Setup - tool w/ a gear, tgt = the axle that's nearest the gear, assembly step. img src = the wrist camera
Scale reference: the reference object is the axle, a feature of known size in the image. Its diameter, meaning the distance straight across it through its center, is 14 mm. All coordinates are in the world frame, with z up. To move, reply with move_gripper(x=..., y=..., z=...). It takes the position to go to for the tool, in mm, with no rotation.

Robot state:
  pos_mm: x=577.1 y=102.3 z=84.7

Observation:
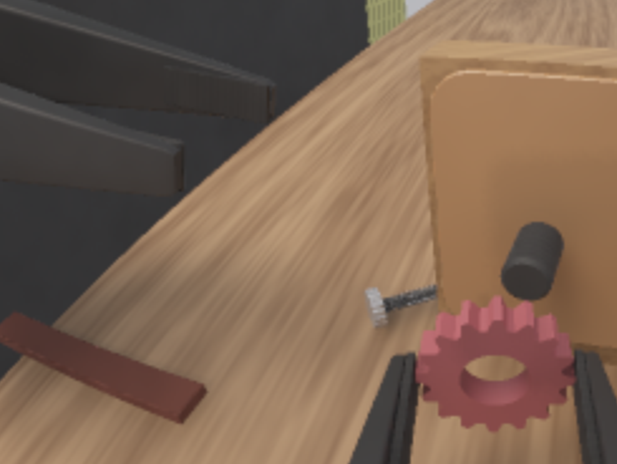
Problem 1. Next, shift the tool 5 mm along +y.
move_gripper(x=577.1, y=107.3, z=84.7)
